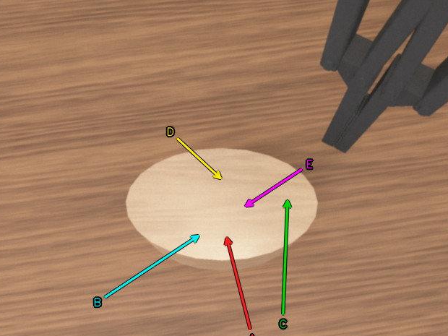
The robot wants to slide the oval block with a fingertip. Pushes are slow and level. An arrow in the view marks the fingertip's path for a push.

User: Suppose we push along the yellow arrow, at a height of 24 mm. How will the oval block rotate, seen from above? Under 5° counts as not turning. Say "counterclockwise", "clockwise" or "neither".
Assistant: clockwise
